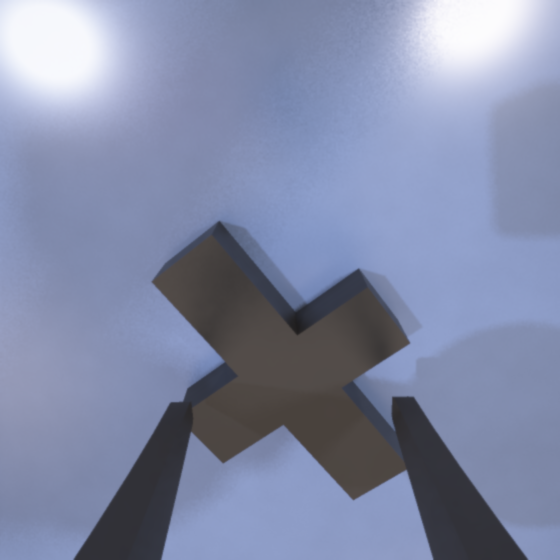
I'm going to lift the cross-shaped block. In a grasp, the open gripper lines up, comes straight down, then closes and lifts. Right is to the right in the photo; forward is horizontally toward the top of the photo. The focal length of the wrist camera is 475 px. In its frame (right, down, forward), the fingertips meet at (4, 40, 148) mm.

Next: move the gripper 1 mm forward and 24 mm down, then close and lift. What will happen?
It's held firmly, and lifts cleanly.
